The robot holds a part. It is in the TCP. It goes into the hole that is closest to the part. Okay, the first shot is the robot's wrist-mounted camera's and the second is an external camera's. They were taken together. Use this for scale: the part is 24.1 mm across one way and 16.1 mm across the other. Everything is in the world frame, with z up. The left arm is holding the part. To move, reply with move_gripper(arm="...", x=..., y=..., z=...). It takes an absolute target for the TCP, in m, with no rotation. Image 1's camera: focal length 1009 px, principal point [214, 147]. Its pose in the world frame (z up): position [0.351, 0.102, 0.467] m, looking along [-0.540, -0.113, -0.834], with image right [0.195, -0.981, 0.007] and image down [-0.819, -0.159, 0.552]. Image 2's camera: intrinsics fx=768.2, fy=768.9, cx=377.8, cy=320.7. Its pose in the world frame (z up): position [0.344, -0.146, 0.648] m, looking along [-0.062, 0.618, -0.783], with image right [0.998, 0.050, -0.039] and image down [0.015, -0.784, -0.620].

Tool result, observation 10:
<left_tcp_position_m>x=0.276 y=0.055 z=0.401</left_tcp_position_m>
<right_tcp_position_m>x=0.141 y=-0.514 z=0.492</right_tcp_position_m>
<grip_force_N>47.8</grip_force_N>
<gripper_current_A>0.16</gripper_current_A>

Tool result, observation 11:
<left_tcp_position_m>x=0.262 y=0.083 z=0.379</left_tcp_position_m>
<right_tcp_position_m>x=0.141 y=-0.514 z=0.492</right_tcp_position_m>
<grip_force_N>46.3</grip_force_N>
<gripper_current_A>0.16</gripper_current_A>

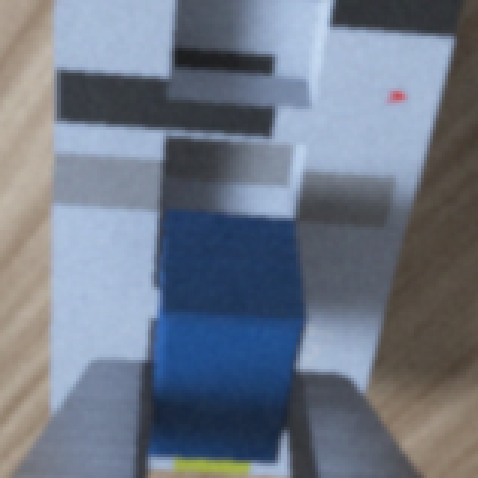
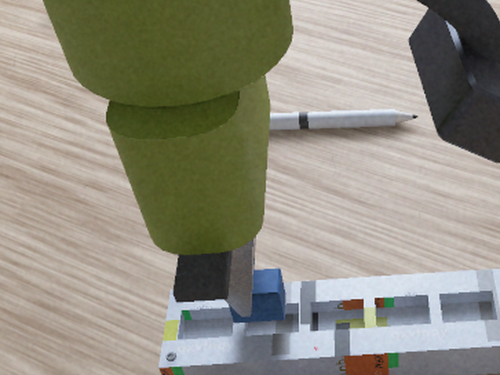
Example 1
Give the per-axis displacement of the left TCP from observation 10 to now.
x=-0.014 y=0.028 z=-0.022
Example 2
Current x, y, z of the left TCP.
x=0.262 y=0.083 z=0.379
